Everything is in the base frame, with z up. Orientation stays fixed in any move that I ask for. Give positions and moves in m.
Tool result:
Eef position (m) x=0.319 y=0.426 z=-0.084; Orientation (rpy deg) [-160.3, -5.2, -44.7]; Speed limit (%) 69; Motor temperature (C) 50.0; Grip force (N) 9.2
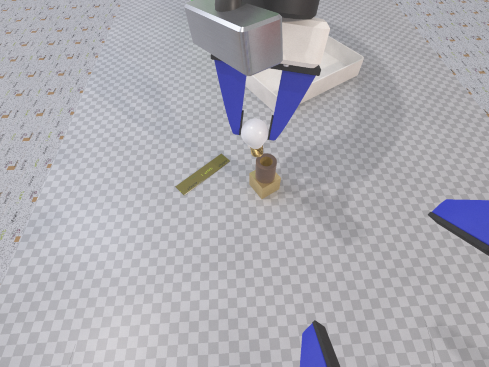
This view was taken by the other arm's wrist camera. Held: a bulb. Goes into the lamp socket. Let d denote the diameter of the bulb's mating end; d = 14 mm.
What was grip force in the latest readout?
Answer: 9.2 N
